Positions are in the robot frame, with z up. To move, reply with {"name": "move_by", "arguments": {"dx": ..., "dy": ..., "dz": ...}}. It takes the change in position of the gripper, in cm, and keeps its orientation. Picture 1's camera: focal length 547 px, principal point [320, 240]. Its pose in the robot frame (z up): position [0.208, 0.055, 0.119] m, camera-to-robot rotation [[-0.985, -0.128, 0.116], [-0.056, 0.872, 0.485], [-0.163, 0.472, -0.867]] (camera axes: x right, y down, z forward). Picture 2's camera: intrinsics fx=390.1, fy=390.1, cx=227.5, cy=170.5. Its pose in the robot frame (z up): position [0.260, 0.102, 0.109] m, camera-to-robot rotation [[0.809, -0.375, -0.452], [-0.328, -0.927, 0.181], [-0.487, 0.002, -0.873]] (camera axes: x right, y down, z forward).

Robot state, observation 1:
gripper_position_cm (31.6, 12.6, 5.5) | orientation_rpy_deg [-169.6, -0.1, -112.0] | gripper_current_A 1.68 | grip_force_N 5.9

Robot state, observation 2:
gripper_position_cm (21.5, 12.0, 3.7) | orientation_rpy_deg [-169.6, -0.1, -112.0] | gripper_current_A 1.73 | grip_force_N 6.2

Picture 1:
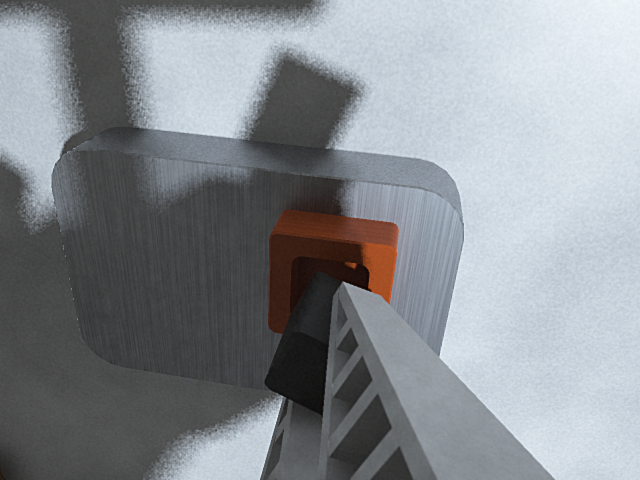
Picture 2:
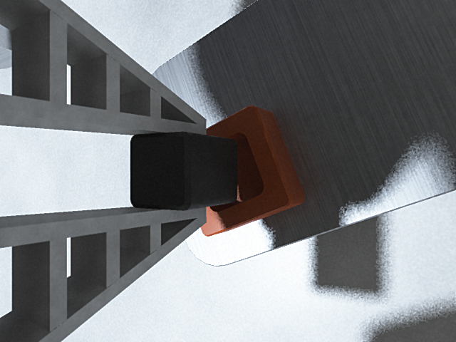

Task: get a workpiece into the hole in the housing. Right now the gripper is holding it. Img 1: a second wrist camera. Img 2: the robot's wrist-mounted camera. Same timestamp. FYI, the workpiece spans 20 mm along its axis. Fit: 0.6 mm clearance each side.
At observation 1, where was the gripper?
(31.6, 12.6, 5.5)
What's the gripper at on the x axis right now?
21.5 cm
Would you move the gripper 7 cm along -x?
{"name": "move_by", "arguments": {"dx": -7.0, "dy": 0.0, "dz": 0.0}}
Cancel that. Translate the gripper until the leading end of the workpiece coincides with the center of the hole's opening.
{"name": "move_by", "arguments": {"dx": 0.2, "dy": -0.1, "dz": -0.4}}
